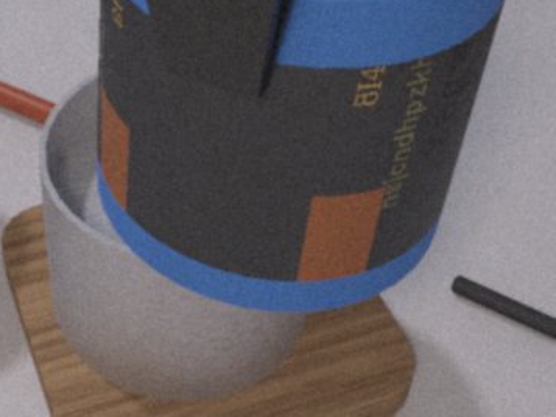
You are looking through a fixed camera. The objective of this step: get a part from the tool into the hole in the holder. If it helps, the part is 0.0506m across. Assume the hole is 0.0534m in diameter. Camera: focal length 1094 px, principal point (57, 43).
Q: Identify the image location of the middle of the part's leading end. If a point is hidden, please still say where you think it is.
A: (263, 186)
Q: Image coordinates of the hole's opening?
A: (181, 147)
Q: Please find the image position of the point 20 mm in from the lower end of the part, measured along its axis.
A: (278, 85)
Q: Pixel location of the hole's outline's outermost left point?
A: (47, 138)
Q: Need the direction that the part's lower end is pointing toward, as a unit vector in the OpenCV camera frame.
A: [0.01, 0.79, 0.61]
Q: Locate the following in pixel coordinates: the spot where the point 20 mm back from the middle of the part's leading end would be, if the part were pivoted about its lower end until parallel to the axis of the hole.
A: (272, 89)
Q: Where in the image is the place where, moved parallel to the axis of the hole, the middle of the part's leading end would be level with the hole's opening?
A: (252, 303)
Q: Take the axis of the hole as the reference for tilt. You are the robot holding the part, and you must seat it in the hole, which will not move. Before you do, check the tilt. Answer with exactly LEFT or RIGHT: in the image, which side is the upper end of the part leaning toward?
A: RIGHT
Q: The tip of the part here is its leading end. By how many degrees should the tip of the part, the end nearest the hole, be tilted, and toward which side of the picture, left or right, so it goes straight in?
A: 2° to the right
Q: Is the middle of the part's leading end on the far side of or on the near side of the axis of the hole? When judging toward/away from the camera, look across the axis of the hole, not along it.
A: Near side
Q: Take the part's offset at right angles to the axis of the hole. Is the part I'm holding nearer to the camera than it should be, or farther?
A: It's nearer than it should be.
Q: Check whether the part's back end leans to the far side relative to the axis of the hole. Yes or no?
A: Yes
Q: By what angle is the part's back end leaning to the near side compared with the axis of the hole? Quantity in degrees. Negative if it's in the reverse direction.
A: -3
